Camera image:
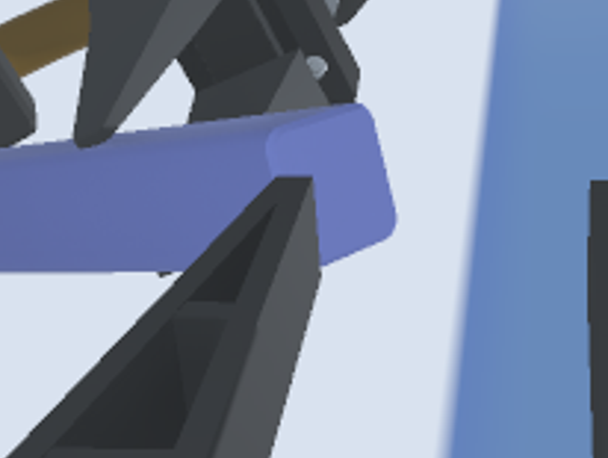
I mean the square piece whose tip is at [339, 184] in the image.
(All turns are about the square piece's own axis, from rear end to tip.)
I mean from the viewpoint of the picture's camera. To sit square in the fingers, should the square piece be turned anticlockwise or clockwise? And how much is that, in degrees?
Anticlockwise, 18°
